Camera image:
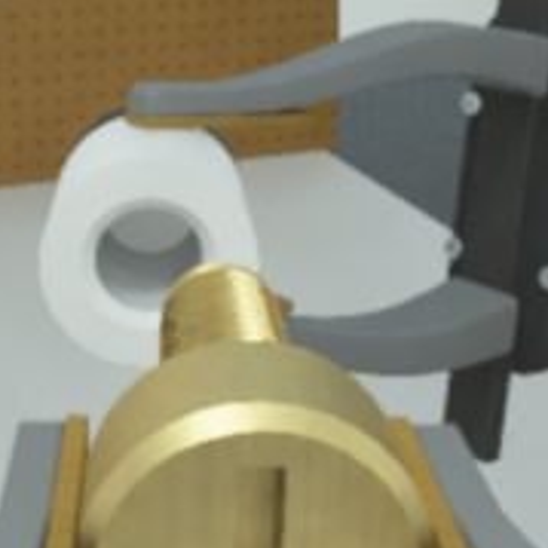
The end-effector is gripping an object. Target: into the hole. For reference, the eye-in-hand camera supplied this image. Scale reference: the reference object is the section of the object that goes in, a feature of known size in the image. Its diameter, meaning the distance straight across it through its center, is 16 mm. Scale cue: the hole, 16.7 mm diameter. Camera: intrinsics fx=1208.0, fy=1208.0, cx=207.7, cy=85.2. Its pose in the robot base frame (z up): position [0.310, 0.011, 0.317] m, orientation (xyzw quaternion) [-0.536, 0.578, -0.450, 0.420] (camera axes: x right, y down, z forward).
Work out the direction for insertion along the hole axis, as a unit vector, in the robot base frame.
[1.00, -0.03, -0.06]
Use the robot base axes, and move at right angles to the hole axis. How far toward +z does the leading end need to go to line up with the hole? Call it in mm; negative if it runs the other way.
-1
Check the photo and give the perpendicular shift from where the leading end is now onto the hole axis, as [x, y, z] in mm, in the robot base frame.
[0.2, 9.3, -1.0]
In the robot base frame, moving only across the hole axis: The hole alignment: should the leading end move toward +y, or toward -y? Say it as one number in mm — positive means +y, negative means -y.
9
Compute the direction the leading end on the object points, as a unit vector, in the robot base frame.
[1.00, -0.03, -0.06]
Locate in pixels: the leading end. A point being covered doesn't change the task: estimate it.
(219, 318)
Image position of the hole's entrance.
(149, 264)
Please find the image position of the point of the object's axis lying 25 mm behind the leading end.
(231, 403)
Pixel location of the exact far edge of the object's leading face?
(222, 370)
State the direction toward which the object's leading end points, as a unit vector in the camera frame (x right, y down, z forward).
[-0.04, -0.18, 0.98]
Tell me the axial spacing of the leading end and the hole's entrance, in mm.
25 mm
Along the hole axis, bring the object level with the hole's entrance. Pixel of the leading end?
(210, 256)
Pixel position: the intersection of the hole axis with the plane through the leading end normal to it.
(148, 327)
